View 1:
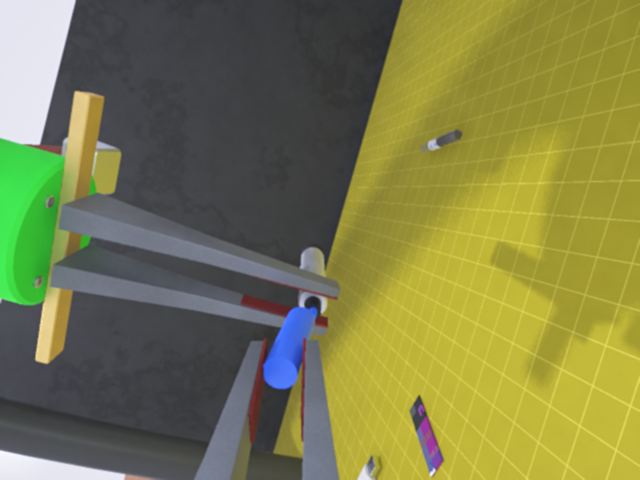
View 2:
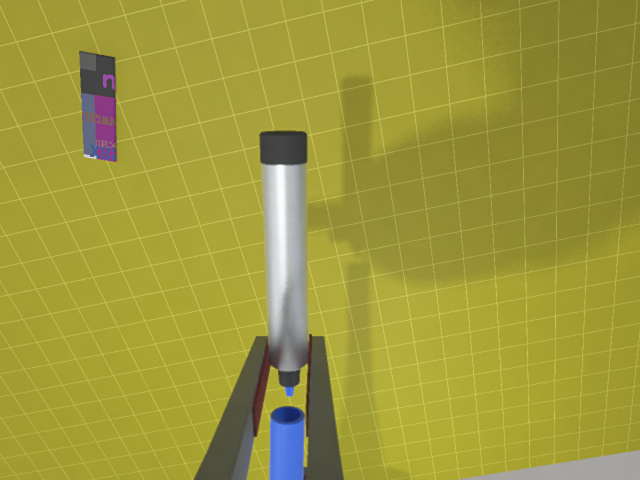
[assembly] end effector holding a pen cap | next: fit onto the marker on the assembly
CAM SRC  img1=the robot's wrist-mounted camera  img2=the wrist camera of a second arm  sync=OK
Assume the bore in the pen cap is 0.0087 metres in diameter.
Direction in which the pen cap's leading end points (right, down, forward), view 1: [0.13, -0.26, 0.96]
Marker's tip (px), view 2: (289, 394)
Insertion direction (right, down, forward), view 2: [0.00, -0.95, -0.30]

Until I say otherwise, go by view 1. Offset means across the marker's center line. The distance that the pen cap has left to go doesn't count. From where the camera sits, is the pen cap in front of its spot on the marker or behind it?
in front

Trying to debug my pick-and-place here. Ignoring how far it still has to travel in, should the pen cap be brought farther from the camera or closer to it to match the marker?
Farther
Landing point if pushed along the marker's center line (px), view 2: (287, 403)
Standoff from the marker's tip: 4 mm
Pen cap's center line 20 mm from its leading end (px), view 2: (286, 469)
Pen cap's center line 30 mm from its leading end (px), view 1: (285, 358)
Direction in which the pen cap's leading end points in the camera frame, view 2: [0.03, -0.99, -0.15]
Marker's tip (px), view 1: (313, 317)
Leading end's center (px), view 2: (287, 414)

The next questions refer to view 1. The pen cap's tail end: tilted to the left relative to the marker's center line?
Yes
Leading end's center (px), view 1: (301, 319)
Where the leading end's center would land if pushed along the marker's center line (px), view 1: (301, 315)
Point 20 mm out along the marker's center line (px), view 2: (290, 443)

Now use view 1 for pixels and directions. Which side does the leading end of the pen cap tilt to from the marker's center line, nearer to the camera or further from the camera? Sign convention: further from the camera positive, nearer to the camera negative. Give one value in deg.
1
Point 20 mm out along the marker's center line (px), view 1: (313, 341)

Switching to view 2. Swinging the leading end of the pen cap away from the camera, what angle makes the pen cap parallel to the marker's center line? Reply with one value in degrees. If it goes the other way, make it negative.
-8

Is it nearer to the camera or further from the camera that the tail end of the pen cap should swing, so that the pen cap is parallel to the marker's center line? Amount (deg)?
Further, 8°
